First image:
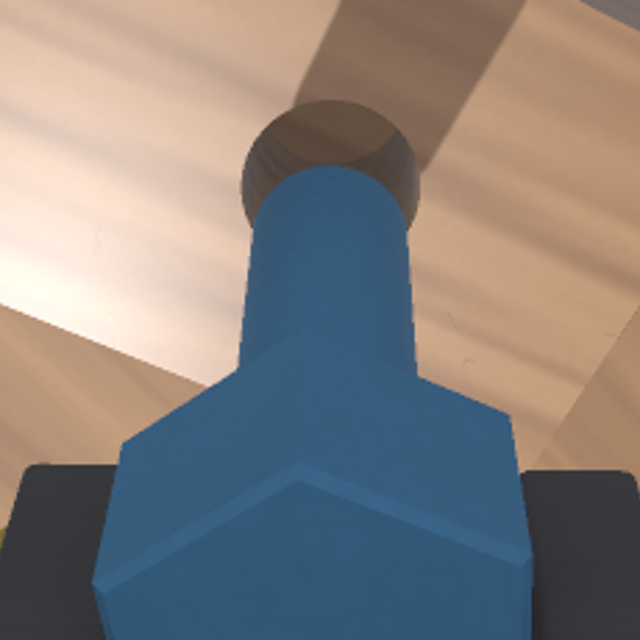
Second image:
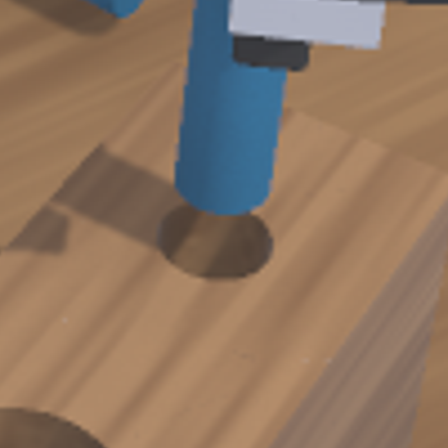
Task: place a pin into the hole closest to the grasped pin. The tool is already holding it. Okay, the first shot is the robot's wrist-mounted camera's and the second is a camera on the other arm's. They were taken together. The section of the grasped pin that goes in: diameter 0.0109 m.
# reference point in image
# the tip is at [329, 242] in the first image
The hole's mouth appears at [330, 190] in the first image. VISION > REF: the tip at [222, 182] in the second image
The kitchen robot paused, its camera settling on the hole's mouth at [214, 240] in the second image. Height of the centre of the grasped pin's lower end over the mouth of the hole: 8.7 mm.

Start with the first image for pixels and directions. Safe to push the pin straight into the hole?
Yes. It's lined up and straight, so guide it straight in.
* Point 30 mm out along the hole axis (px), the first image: [326, 401]
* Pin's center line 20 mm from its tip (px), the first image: [326, 390]
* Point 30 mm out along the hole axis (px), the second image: [241, 33]
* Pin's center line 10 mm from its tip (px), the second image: [231, 113]
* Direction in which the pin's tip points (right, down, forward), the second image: [-0.07, 0.83, 0.55]
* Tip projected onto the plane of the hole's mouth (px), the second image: [214, 240]
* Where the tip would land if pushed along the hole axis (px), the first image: [330, 190]
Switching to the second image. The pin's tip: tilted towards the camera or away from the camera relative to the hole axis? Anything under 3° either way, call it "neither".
neither
